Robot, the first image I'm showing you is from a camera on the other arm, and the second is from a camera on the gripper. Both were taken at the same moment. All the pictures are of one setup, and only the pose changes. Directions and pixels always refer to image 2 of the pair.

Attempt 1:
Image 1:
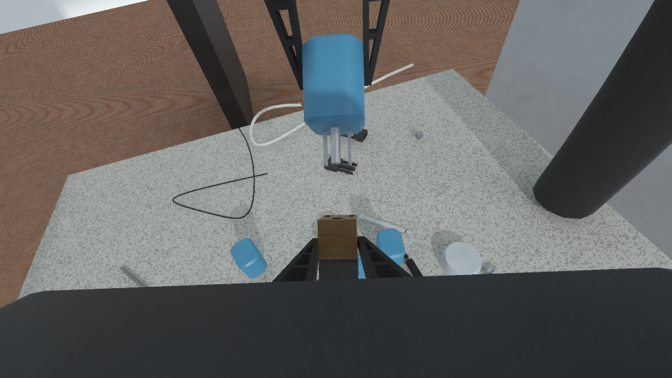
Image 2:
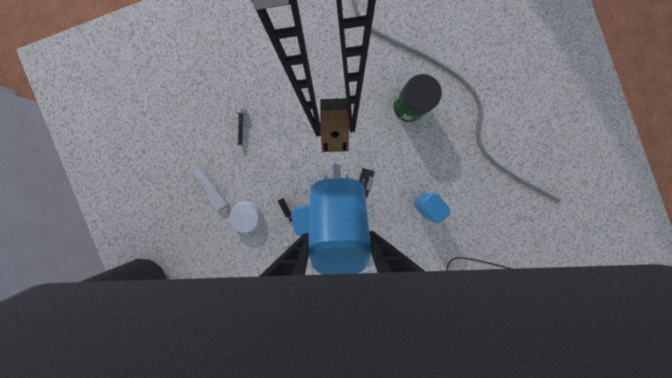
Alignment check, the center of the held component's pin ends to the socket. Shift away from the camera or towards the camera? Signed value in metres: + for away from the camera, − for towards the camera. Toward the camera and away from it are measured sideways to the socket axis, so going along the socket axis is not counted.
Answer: 0.0000
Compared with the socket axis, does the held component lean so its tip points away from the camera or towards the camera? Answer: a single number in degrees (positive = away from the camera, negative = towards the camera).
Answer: 0
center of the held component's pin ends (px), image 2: (336, 172)
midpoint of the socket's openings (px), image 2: (335, 141)

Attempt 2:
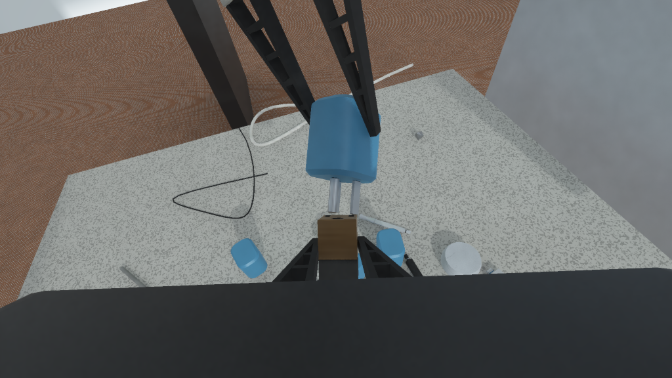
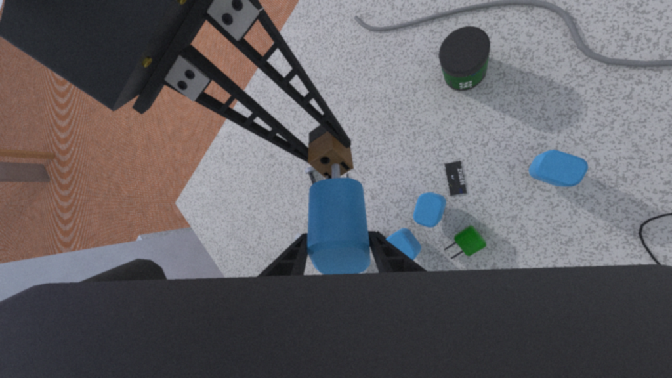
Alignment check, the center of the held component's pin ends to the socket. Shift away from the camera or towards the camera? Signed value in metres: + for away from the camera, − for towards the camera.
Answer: -0.0038
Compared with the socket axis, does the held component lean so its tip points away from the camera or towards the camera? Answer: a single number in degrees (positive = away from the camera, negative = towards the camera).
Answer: -8
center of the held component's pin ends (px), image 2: (336, 172)
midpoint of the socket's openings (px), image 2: (331, 166)
